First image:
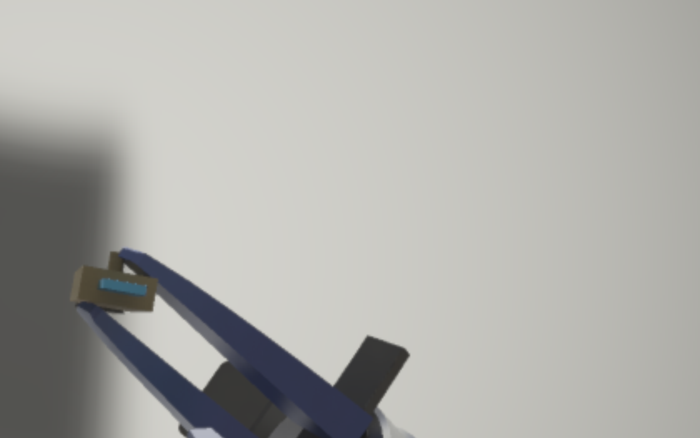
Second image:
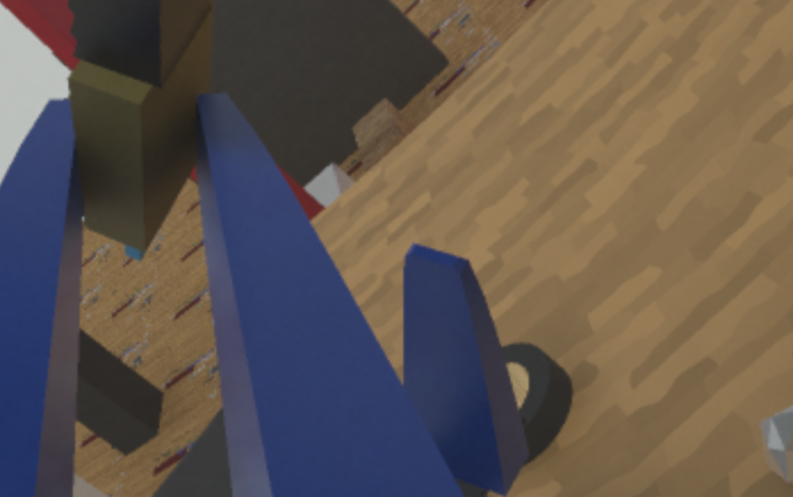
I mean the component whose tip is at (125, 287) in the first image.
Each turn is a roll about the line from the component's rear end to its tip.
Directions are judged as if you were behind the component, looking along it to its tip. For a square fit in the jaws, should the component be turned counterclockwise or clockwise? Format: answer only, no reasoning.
counterclockwise
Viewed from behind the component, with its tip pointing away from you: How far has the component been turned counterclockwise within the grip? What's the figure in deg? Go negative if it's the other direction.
-28
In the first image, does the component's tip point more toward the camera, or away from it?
toward
